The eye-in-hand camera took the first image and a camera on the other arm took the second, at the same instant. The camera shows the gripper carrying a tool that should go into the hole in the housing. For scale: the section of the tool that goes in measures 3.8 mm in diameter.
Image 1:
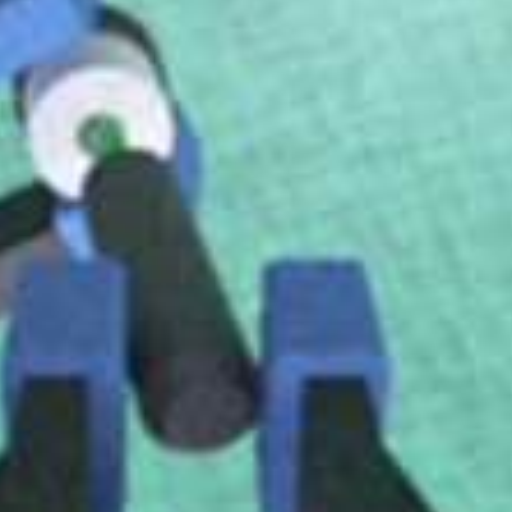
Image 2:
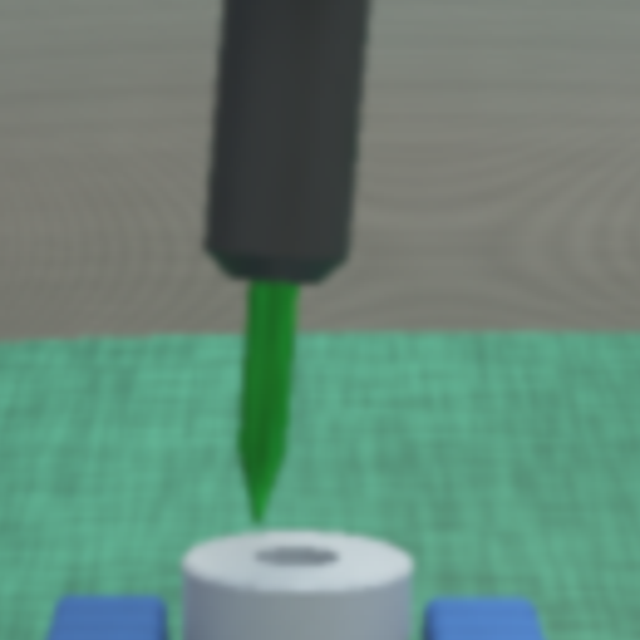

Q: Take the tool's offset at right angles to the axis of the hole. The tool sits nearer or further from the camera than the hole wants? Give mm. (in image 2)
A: Further, 1.6 mm.
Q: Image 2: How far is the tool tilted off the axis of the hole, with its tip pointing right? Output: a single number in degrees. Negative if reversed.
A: -3
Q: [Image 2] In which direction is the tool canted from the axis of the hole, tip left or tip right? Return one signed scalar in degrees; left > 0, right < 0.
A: 3
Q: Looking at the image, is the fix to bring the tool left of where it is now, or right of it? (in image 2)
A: The fix is to bring it right.
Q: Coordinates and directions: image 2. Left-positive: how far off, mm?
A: 3.0 mm
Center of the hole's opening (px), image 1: (101,136)
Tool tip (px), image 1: (102,116)
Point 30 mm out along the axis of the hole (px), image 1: (127,247)
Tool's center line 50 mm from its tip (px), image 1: (181,343)
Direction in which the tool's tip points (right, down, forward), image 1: [-0.22, -0.53, 0.82]
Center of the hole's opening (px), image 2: (297,556)
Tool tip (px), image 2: (256,524)
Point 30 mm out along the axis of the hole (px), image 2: (304,146)
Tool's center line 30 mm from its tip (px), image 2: (286,120)
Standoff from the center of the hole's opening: 2.0 mm
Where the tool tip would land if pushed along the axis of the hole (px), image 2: (256,551)
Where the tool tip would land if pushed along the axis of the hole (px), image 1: (101,110)
